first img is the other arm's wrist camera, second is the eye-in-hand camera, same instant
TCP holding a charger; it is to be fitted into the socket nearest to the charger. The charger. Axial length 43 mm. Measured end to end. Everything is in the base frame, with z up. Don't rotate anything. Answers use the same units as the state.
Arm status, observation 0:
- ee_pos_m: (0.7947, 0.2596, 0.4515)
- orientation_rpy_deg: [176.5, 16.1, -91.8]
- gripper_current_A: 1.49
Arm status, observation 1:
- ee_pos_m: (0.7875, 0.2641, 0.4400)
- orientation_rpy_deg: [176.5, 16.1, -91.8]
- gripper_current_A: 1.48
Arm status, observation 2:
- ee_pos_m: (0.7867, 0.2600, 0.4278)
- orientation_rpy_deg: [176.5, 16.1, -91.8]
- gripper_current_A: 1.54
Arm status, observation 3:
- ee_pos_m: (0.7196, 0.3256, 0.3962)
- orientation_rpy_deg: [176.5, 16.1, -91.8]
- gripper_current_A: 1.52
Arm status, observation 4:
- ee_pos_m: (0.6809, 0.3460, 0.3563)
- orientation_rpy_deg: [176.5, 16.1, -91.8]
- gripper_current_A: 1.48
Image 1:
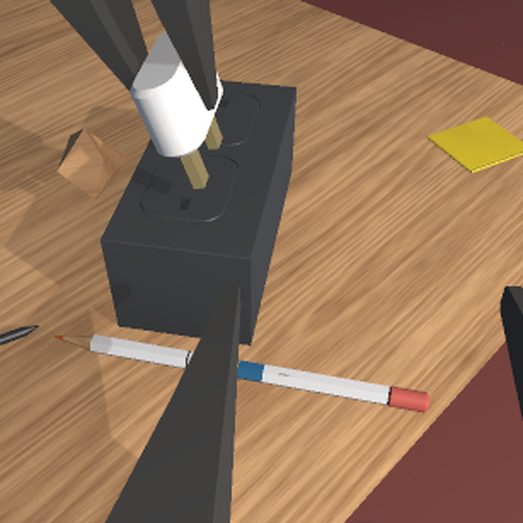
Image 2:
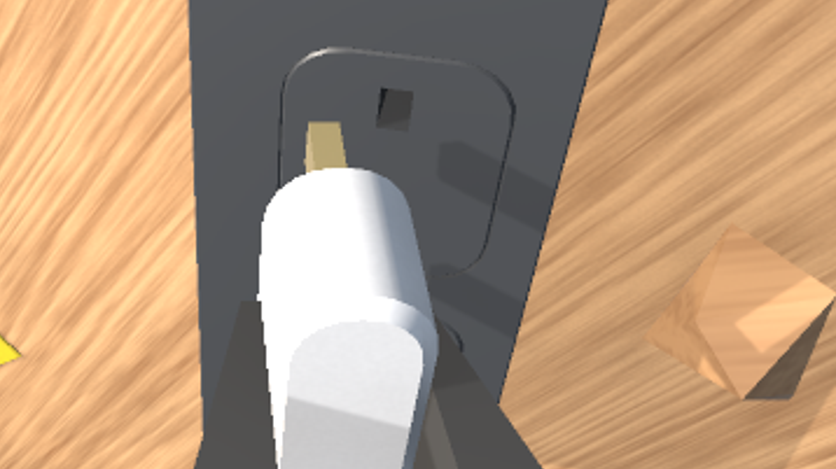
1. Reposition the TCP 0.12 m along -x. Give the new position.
(0.5609, 0.3460, 0.3563)
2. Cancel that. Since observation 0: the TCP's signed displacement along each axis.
(-0.1138, 0.0864, -0.0952)
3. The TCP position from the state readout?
(0.6809, 0.3460, 0.3563)
